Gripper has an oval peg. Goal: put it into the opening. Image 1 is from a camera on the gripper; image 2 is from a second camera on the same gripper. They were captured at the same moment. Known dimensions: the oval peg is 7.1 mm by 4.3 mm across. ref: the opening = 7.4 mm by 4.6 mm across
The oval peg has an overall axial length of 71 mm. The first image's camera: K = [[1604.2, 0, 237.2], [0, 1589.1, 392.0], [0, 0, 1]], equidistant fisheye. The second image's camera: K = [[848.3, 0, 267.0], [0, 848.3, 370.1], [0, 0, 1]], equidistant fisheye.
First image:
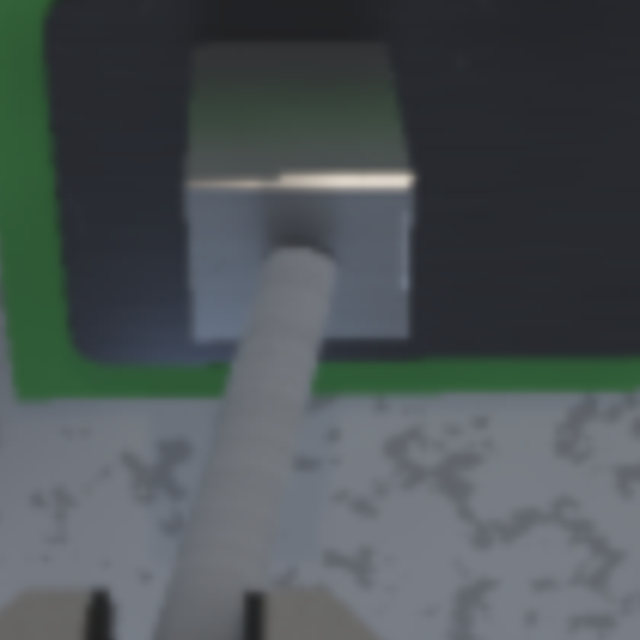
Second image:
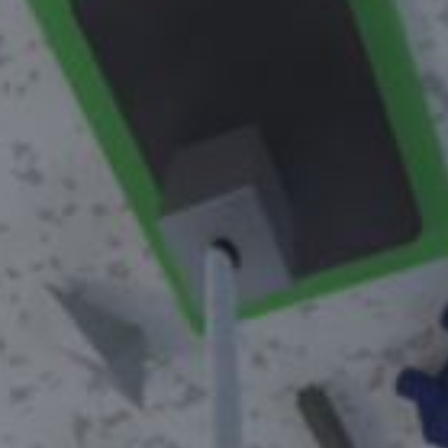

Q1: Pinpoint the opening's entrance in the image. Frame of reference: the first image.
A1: (299, 263)
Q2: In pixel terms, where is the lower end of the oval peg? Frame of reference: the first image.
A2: (300, 266)
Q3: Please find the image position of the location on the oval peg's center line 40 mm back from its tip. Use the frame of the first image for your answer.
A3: (226, 546)
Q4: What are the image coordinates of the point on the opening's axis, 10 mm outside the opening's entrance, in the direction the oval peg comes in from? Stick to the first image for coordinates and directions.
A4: (302, 321)
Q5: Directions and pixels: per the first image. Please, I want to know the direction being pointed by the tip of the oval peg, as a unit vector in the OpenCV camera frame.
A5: [0.17, -0.60, 0.79]
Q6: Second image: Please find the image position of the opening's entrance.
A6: (226, 255)
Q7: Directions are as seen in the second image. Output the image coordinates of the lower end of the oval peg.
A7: (219, 263)
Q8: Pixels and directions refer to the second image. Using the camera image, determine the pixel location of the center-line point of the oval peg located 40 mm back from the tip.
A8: (226, 441)
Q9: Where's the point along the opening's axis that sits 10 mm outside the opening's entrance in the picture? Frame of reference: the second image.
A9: (224, 284)
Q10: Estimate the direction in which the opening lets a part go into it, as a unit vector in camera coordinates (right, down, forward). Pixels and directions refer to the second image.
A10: [0.00, -0.60, 0.80]
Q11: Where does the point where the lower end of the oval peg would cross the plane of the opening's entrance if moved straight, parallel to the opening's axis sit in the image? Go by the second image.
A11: (220, 257)
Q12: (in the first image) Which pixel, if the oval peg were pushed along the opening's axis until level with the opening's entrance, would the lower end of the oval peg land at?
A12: (299, 253)
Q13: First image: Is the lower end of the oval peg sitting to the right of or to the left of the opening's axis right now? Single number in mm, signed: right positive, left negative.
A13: 0.1
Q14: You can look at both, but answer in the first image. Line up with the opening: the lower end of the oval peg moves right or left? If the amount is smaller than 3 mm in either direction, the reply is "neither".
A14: neither
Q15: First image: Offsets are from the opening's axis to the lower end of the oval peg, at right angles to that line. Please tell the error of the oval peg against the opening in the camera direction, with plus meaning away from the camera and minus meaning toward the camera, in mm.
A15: -1.2 mm
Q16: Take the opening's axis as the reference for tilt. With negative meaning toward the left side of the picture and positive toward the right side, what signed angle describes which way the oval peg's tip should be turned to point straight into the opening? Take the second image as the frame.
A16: +5°
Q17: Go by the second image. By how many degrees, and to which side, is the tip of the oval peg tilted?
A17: 5° to the left
